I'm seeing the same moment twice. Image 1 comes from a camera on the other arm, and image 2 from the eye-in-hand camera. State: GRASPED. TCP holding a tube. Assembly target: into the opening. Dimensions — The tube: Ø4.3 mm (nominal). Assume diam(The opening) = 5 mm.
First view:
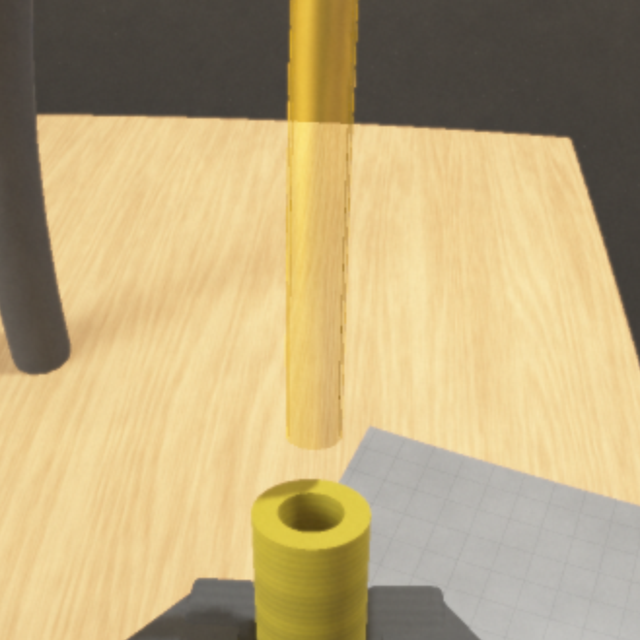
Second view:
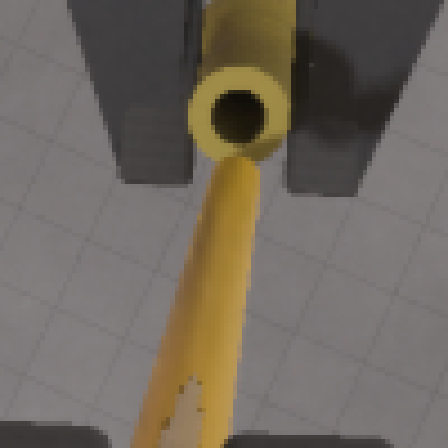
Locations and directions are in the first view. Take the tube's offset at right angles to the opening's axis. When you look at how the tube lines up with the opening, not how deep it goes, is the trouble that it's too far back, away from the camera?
Yes
